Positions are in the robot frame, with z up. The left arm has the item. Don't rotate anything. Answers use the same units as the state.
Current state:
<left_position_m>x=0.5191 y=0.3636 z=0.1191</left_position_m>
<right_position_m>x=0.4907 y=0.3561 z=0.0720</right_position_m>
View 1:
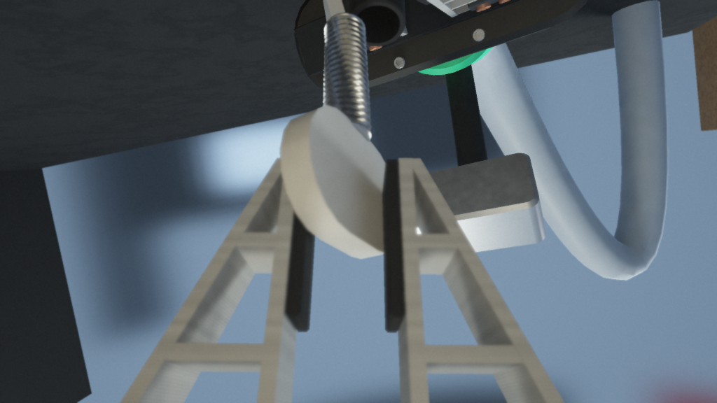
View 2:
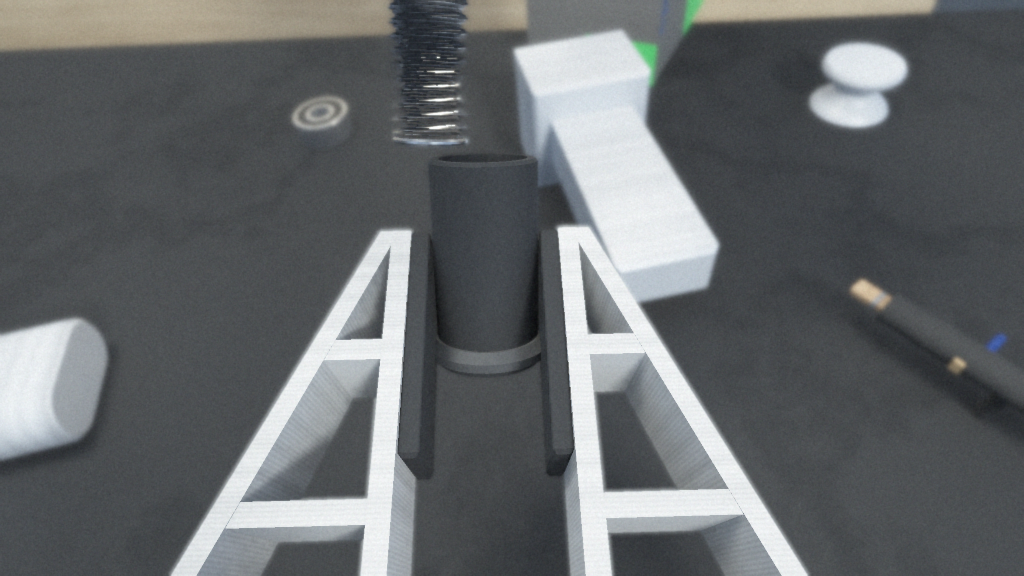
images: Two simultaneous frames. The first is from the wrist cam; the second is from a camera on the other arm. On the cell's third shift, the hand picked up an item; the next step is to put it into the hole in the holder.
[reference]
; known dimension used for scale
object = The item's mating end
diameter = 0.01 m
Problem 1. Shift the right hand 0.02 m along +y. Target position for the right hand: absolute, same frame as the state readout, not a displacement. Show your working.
Now at x=0.4907 y=0.3561 z=0.0720
Move by x=0.0000 y=0.0200 z=0.0000
x: 0.4907 + 0.0000 = 0.4907
y: 0.3561 + 0.0200 = 0.3761
z: 0.0720 + 0.0000 = 0.0720
Answer: x=0.4907 y=0.3761 z=0.0720
